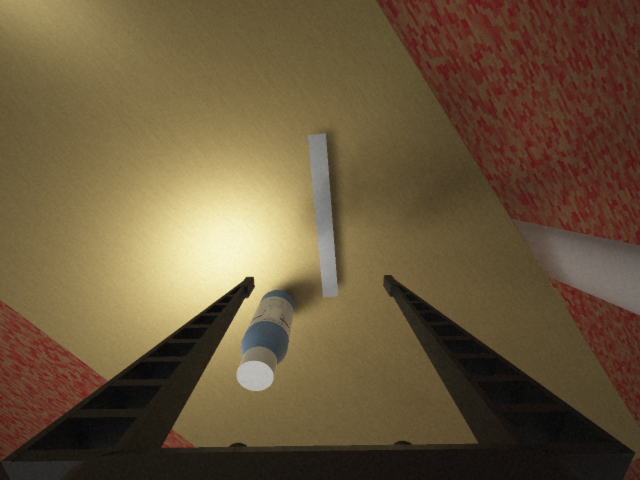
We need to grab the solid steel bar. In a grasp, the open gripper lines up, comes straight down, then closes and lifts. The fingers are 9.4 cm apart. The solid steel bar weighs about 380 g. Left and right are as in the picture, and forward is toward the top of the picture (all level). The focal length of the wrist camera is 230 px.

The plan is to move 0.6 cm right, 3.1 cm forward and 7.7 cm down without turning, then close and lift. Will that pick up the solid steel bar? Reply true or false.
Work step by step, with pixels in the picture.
Open fingertips: (278, 220) and (370, 220)
Their height above the table: 0.9 cm
Way in: clear.
The fingers overlap it by 1.0 cm from their tips.
Width at the pads: 1.6 cm
Once gripped, the pads press on it head-on.
Weight: about 380 g
Center of mass: (324, 221), 0.1 cm horizontally from the middle of where it's gripped
The pads can hold that.
Answer: true

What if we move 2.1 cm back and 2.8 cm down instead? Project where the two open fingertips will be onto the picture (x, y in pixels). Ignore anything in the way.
(264, 290) and (372, 289)

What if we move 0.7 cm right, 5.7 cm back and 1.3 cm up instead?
(265, 359) and (392, 358)
